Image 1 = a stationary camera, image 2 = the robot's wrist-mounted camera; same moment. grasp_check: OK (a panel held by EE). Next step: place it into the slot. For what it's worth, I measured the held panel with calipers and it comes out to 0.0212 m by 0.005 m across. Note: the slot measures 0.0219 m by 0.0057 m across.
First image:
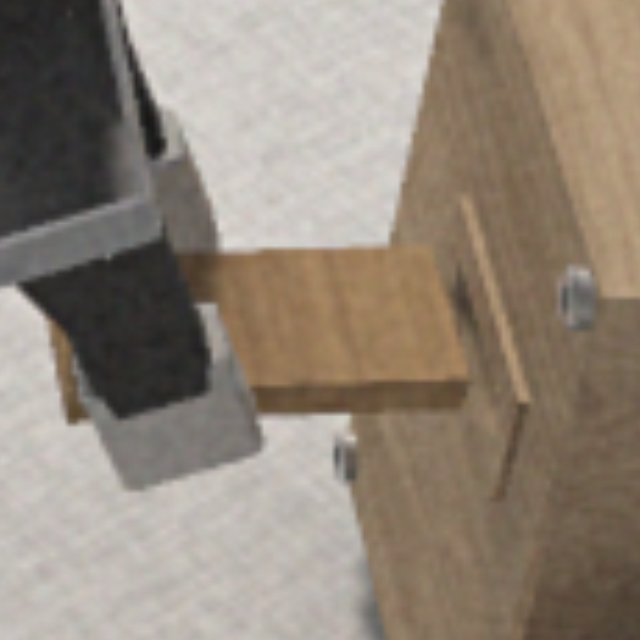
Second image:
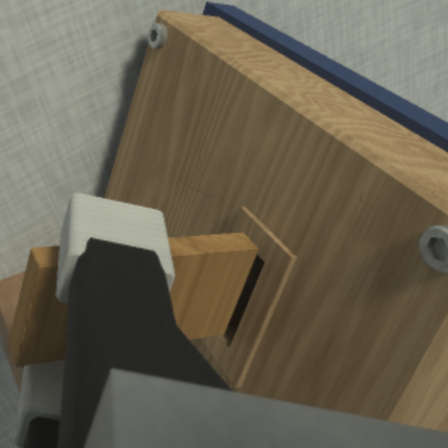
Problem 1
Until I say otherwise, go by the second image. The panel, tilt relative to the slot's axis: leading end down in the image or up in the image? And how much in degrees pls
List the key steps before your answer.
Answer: Leading end at x=234, y=283
30 mm back along its center line: x=99, y=299
If it were straight, that would be at x=100, y=298
The difference has a component of 1.3 px down in the image
At about 5.96 px/mm, that's 1.3 / 5.96 = 0.2 mm
Its back end leans asin(0.2 / 30) = 0° that way
Answer: 0°
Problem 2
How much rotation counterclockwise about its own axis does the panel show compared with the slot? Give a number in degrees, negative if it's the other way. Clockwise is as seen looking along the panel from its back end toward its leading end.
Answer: -1
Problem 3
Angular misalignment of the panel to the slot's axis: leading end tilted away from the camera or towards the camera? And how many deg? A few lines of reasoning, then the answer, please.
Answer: Leading end at x=234, y=283
30 mm back along its center line: x=99, y=299
If it were straight, that would be at x=100, y=298
The difference has a component of 0.6 px away from the camera
At about 2.57 px/mm, that's 0.6 / 2.57 = 0.2 mm
Its back end leans asin(0.2 / 30) = 0° that way
Answer: 0°
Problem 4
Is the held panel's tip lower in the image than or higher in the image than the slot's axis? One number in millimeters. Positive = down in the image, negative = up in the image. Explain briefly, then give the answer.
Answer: Leading end at x=234, y=283, slot at x=238, y=297
Gap along the axis ≈ 2.4 mm
Pushed straight in, it lands at x=244, y=282
Its miss has a component of 13.3 px up in the image
Scale that way ≈ 5.28 px/mm
Offset = 13.3 / 5.28 = 2.5 mm
Answer: -2.5
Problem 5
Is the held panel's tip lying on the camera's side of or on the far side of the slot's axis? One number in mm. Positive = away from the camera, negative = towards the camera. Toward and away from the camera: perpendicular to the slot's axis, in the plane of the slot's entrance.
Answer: -2.6
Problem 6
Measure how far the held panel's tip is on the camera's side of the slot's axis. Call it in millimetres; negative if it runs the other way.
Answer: 2.6
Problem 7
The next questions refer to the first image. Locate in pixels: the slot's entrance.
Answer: x=475, y=348
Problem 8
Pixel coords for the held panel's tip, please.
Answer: x=447, y=325
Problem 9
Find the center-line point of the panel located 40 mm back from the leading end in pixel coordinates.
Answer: x=94, y=337
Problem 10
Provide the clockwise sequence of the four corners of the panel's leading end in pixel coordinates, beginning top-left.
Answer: x=432, y=244, x=471, y=378, x=463, y=409, x=425, y=275
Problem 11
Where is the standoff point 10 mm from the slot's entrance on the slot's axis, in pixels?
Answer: x=387, y=350
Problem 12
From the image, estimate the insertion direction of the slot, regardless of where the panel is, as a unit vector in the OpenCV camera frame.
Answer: [0.99, -0.03, 0.10]
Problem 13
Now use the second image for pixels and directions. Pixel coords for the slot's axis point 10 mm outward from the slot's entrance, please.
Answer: x=197, y=301
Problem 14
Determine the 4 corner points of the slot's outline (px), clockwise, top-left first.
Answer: x=247, y=243, x=264, y=262, x=229, y=348, x=213, y=328
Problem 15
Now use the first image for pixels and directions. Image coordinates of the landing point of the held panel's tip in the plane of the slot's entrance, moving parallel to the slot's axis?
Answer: x=469, y=325
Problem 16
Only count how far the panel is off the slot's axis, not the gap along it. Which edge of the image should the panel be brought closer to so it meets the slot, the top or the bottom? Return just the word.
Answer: bottom
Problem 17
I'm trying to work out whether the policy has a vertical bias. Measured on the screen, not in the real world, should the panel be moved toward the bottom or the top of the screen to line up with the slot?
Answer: Bottom
